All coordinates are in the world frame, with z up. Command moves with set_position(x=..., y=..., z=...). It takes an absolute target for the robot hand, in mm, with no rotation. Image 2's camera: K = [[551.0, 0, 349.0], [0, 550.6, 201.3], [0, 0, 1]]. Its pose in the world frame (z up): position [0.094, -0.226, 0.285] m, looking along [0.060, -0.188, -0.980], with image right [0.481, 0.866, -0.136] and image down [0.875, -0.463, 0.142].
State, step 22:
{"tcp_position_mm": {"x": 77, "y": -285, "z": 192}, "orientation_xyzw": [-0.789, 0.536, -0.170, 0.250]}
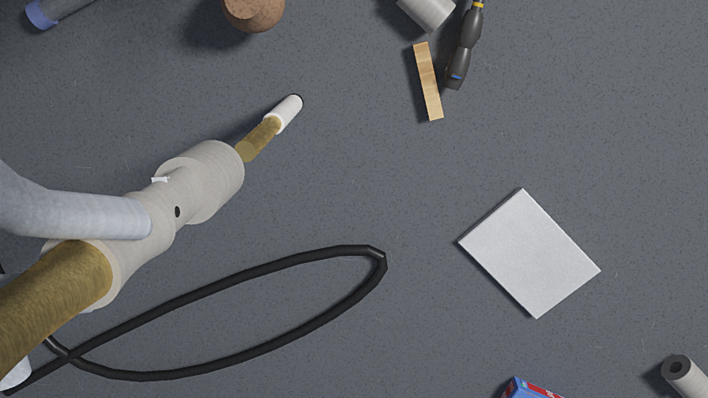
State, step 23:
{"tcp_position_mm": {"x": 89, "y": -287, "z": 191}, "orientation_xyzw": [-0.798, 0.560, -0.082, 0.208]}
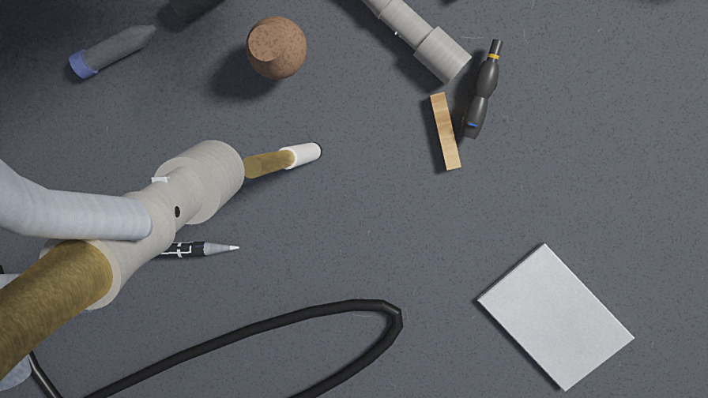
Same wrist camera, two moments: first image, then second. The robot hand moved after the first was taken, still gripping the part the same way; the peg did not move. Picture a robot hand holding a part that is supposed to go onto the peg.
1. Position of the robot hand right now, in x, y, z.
{"x": 89, "y": -287, "z": 191}
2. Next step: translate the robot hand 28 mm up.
set_position(x=89, y=-287, z=219)
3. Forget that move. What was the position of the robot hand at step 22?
{"x": 77, "y": -285, "z": 192}
